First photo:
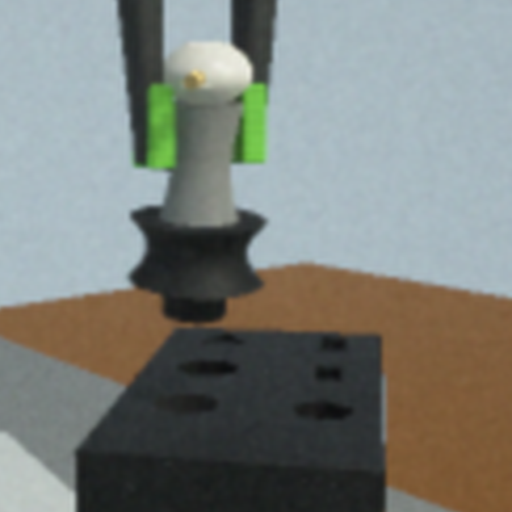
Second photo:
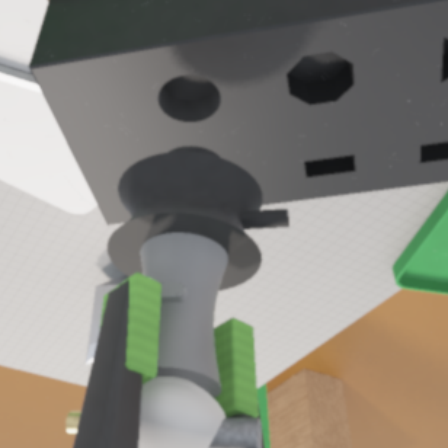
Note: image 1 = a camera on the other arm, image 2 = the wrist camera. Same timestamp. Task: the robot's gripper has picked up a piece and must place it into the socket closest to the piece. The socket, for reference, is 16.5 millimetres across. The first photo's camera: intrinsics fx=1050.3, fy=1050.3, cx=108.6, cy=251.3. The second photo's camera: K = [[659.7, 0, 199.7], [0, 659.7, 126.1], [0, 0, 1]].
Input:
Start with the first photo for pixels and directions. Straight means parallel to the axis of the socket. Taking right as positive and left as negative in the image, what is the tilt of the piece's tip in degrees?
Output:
-3.1°
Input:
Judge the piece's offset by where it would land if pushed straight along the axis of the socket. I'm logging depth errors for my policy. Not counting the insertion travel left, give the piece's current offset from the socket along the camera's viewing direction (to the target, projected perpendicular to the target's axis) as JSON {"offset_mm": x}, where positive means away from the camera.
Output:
{"offset_mm": 0.7}
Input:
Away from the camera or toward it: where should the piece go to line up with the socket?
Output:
Toward it
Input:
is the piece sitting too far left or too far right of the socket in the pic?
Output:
too far right
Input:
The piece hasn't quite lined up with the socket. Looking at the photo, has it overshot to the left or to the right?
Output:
It has overshot to the right.
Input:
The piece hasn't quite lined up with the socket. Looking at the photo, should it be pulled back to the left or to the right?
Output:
It should be pulled back to the left.
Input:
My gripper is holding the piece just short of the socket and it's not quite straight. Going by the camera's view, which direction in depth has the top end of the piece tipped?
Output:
Toward the camera
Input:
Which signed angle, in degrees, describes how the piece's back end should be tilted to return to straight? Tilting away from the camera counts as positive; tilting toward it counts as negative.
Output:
+5.3°
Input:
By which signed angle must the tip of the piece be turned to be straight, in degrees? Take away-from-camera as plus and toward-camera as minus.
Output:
-5.3°
